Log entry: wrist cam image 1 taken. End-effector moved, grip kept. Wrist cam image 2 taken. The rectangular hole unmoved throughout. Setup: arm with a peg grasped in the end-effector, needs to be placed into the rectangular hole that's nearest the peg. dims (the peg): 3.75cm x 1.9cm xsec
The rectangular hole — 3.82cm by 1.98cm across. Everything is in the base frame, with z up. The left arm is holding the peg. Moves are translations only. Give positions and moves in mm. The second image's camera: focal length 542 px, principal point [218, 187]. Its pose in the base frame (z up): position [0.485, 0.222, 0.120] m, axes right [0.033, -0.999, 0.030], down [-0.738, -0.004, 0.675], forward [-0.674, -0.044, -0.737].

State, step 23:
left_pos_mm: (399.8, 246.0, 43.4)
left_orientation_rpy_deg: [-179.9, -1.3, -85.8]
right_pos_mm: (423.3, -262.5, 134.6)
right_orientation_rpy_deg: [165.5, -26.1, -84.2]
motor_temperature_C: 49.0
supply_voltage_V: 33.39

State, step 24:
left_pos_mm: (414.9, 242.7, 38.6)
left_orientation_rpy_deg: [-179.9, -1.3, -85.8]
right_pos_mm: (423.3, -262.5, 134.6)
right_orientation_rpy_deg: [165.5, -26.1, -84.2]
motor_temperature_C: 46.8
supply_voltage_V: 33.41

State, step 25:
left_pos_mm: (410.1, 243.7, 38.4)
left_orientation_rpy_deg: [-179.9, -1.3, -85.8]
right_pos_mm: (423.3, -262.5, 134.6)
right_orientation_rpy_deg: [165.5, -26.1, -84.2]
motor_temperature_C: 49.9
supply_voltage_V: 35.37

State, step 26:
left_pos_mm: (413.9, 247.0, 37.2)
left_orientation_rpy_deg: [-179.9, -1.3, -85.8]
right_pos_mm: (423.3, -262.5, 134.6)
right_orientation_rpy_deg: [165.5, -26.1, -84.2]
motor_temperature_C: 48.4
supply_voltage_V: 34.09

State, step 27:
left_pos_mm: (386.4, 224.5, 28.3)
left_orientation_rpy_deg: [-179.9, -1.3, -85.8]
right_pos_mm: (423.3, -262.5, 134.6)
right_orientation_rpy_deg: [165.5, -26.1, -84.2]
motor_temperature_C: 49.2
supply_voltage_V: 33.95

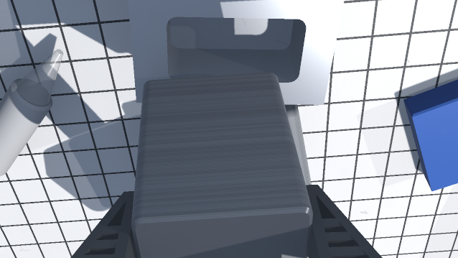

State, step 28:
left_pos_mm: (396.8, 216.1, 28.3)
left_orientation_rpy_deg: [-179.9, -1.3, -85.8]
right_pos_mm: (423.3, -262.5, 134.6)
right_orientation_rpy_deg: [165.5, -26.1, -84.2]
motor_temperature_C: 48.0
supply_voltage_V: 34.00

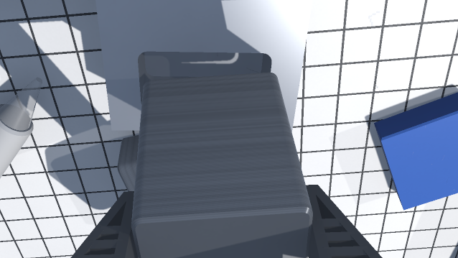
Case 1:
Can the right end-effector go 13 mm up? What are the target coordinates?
(423.3, -262.5, 147.6)

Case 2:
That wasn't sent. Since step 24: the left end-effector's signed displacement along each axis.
(-18.1, -26.6, -10.3)

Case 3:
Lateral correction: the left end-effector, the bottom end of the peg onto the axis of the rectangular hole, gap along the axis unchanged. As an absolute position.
(399.3, 218.1, 28.3)
